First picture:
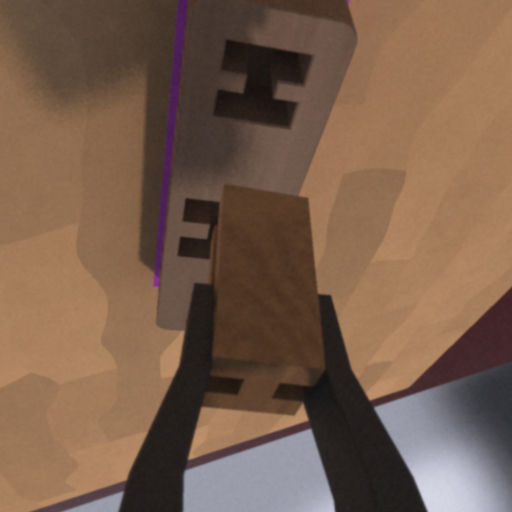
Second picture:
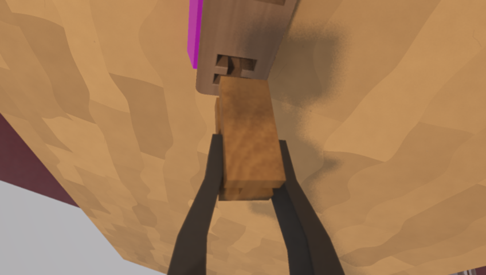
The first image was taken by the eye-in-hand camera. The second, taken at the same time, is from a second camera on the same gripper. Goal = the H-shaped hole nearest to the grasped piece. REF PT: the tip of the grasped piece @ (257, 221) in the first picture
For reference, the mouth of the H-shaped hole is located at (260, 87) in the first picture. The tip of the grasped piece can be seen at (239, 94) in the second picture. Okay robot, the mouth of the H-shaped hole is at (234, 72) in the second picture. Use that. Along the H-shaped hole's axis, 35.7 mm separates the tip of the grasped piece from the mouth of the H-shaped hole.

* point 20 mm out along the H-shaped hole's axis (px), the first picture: (264, 132)
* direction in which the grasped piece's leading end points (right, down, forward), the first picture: [0.00, -0.78, 0.62]
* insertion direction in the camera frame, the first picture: [-0.04, -0.82, 0.57]
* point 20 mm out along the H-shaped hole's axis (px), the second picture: (234, 96)
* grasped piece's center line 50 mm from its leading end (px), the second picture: (249, 188)
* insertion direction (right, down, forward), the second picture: [-0.04, -0.82, 0.57]
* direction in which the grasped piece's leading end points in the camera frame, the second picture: [-0.09, -0.85, 0.52]
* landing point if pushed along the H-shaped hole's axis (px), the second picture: (237, 49)
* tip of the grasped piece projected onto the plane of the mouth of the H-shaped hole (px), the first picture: (251, 138)

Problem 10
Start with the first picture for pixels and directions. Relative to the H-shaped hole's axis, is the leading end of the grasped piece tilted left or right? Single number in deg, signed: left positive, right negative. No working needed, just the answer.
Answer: -2

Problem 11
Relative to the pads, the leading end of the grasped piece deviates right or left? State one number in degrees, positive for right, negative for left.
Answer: 3

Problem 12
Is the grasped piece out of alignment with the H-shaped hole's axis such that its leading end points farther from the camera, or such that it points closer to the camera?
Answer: farther

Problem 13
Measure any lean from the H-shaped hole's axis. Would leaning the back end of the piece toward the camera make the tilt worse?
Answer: Yes

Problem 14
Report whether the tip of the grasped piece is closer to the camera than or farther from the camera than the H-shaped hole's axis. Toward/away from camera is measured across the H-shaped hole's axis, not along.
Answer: farther

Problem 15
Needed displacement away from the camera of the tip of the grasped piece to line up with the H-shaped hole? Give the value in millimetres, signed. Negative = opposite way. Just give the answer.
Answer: -17.5

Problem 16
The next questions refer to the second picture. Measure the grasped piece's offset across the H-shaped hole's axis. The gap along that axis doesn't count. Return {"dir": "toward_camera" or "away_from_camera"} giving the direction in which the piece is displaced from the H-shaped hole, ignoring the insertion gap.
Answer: {"dir": "toward_camera"}
